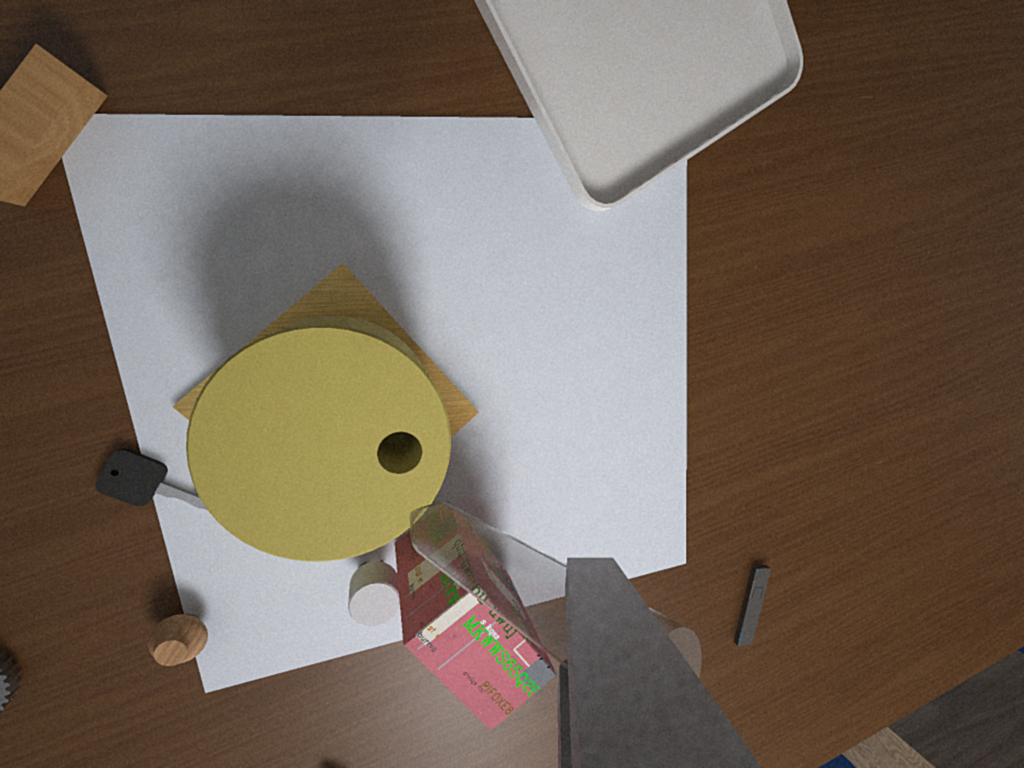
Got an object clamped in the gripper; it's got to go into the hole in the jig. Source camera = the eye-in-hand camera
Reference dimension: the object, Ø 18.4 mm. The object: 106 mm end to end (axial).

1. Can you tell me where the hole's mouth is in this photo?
[400, 452]
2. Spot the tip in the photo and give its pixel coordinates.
[415, 515]
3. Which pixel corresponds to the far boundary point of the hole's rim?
[403, 473]
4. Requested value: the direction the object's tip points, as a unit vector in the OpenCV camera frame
[-0.59, -0.05, 0.80]
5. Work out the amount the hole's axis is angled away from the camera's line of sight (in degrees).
19
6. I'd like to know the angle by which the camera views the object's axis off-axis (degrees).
31
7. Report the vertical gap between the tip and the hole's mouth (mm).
60.2
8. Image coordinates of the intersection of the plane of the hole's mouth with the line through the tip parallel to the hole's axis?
[404, 458]
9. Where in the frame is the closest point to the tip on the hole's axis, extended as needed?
[409, 508]
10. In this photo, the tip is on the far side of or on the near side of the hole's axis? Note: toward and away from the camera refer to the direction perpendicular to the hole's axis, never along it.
far side
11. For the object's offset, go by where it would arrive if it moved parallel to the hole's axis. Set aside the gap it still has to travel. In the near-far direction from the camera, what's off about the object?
It's too far from the camera.
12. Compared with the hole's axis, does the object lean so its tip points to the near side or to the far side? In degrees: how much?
4 degrees to the far side
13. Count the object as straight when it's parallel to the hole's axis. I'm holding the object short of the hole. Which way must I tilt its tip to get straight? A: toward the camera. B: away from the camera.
A
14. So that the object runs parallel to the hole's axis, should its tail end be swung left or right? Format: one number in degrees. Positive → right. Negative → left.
-21
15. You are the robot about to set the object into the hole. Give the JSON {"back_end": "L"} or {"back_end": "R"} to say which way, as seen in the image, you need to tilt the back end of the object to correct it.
{"back_end": "L"}
